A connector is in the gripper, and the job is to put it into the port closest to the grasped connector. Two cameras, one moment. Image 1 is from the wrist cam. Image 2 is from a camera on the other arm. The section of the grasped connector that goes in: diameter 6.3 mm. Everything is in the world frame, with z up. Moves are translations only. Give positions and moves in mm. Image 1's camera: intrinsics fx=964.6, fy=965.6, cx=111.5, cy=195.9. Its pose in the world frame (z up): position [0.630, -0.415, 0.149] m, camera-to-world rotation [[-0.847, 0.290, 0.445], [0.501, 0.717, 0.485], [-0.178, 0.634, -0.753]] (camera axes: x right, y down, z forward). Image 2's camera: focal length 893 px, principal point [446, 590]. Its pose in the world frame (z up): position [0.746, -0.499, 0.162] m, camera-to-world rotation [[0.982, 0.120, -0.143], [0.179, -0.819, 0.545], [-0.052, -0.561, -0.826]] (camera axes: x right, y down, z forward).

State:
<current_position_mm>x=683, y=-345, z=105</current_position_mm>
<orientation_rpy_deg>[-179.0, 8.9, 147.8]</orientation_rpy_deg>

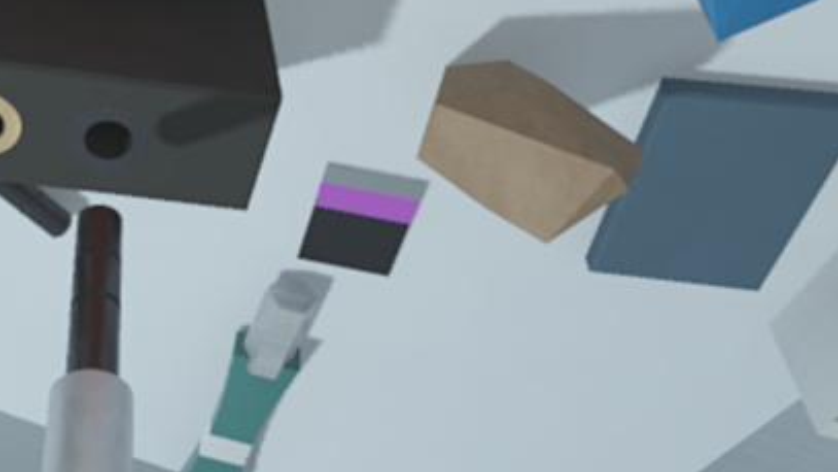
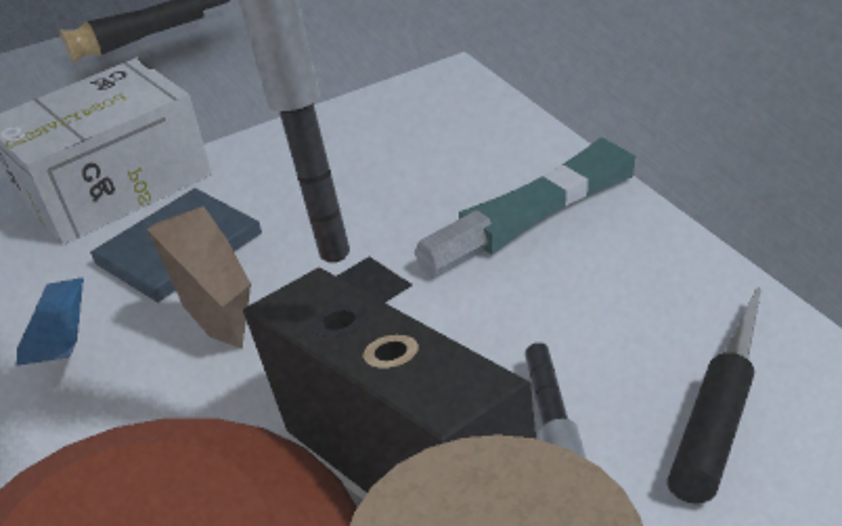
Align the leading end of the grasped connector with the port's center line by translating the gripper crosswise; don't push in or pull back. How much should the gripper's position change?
x=-2, y=-2, z=0
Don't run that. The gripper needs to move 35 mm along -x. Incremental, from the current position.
x=-35, y=0, z=0
